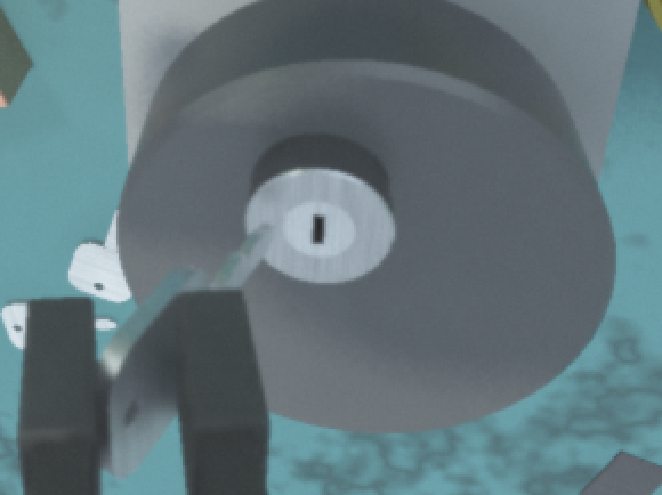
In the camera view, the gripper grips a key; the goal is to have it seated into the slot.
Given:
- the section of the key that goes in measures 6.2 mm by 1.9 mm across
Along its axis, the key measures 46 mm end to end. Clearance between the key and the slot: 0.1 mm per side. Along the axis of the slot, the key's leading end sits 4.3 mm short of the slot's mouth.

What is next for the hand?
Swing the key's tail end 24° right, pivoting on its tip. Shift the key 8.2 mm right and 2.9 mm to the far side. Then guide it straight in.
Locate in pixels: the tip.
(269, 228)
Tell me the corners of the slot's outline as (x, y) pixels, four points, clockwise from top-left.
(312, 214), (326, 215), (324, 244), (311, 243)
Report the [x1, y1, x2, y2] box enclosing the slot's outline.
[311, 214, 326, 244]
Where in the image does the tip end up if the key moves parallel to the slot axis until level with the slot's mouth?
(271, 211)
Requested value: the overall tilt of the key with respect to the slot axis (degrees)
24°
